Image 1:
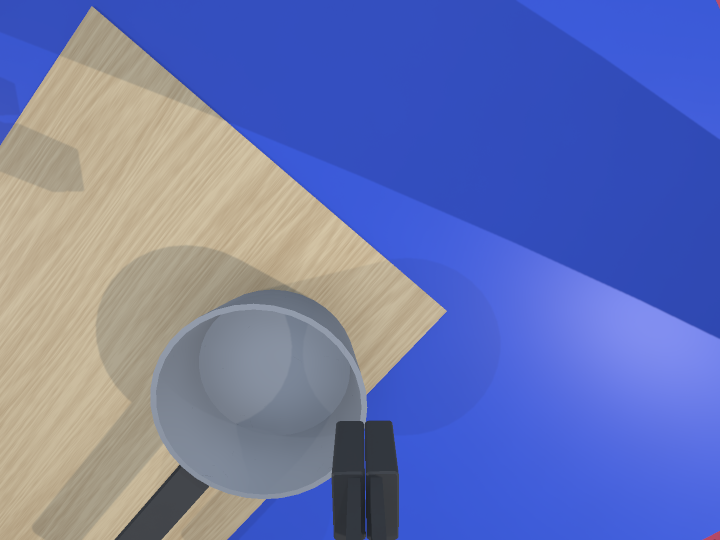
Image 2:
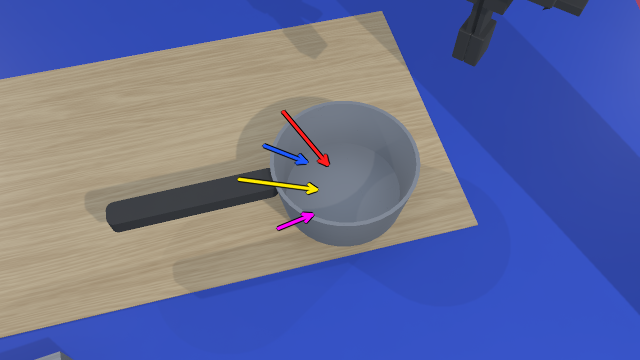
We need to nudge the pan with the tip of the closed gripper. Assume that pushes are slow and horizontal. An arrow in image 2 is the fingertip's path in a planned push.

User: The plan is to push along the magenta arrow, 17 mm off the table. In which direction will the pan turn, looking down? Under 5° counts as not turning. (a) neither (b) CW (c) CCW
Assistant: c
